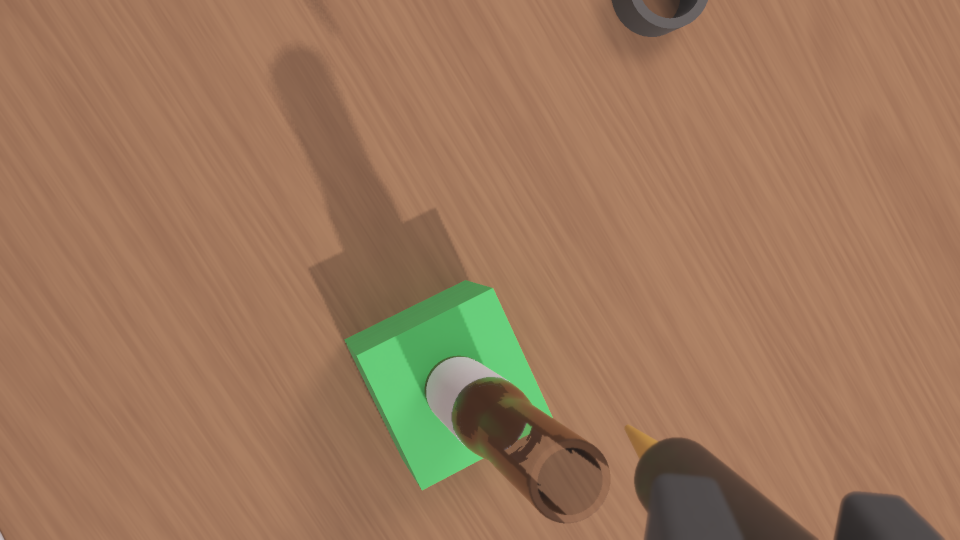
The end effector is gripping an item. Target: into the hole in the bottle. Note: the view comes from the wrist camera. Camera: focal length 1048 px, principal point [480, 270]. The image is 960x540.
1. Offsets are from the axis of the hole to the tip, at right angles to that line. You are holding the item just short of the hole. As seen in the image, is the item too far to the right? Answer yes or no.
Yes

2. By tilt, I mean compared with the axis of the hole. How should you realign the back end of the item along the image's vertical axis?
Tilt it down

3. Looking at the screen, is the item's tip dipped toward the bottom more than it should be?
Yes

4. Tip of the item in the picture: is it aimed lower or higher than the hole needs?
lower

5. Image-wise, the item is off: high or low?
High

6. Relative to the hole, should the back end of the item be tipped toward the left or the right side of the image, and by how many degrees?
Toward the right side, 12 degrees
